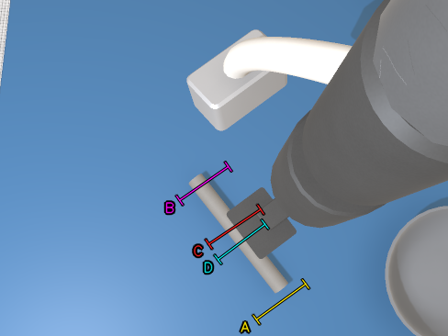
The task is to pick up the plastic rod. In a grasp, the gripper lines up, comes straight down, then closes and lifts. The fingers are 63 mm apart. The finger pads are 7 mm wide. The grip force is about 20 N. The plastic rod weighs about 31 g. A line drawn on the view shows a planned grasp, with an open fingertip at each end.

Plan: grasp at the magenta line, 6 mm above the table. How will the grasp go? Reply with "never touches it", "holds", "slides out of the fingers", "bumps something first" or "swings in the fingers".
holds
